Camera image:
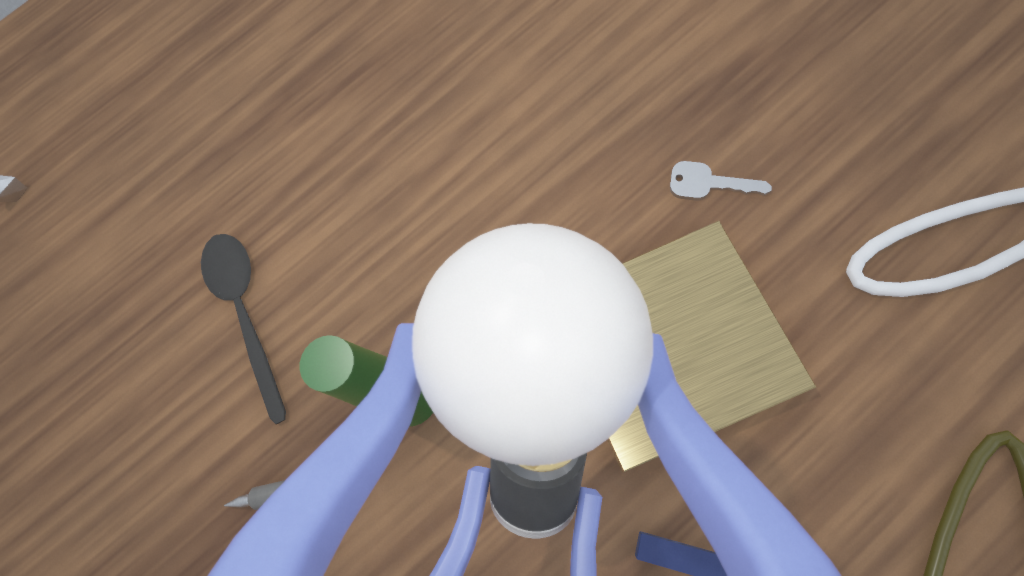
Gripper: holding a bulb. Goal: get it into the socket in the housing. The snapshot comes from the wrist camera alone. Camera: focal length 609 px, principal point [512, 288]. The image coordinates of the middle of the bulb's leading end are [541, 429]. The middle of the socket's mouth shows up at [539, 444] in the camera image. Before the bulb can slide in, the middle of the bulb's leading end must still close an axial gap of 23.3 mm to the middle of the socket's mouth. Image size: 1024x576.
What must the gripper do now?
Swing the bulb's rear end 4° right and 18° away from the camera, pivoting on its leading end. Shift the bulb 1.11 cm away from the camera. Then push it straight in.
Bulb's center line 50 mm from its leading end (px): [533, 356]
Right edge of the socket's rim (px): [579, 450]
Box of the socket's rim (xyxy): [498, 412, 579, 481]
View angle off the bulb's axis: 19°
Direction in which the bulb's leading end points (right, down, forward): [0.08, 0.53, 0.85]
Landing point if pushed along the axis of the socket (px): [536, 474]
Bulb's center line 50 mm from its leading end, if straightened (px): [555, 303]
